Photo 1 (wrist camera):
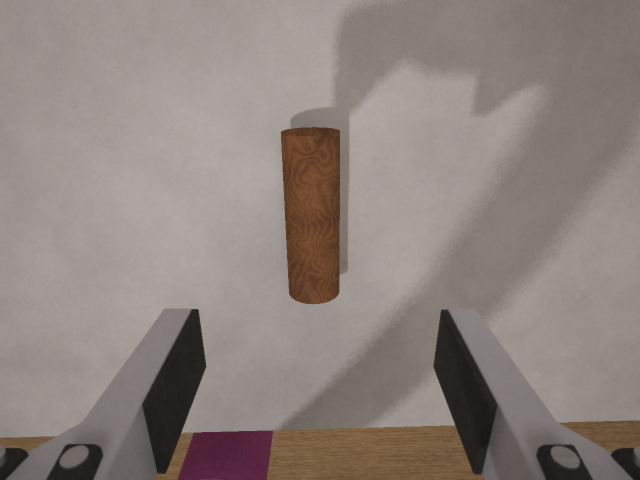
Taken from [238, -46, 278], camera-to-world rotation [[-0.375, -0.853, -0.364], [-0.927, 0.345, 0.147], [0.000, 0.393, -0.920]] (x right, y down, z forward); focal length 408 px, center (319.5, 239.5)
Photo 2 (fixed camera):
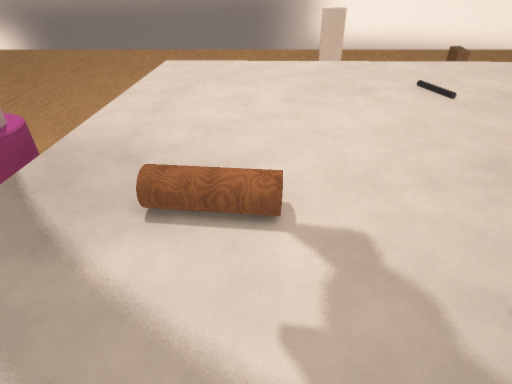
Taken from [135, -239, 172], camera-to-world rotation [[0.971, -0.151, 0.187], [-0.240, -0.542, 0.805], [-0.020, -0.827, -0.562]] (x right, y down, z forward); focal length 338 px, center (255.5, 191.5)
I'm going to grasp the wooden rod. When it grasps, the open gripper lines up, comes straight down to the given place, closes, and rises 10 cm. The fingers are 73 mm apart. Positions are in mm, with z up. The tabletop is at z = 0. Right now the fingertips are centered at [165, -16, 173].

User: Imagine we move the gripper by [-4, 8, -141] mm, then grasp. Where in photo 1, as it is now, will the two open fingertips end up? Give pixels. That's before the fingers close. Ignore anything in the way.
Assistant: [253, 211] and [368, 211]

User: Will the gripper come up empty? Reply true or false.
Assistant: true

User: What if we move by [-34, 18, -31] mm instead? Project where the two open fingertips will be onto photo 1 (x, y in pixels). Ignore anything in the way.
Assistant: [223, 367] and [397, 367]

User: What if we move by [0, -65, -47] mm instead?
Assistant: [379, 214] and [563, 214]

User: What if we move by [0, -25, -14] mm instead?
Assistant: [278, 289] and [496, 289]

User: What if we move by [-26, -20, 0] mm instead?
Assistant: [294, 379] and [517, 379]

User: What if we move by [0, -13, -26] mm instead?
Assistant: [252, 283] and [451, 283]
